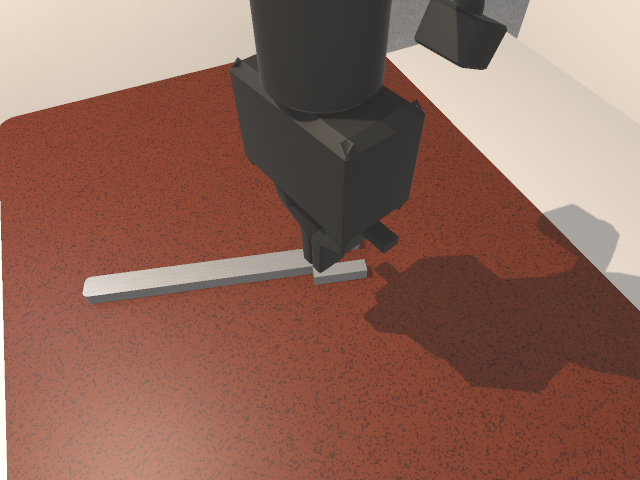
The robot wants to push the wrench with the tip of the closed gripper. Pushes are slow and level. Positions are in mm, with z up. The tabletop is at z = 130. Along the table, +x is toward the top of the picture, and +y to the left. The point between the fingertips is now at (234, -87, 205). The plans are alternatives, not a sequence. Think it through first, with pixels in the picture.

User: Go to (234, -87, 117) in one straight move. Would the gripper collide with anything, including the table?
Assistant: Path of the gripper's tip: (324, 256) to (325, 323)
Height above the table: 75 mm to -13 mm
After 76 mm, a finger hits the table at (335, 308).
Answer: Yes

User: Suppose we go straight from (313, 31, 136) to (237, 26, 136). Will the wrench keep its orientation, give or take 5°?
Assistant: Center of mass: (240, 270)
Path: (185, 230) to (174, 308)
Looking along the push, its line passes 48 mm right of the center of mass.
Pushing on the right turns it counterclockwise.
Answer: No.
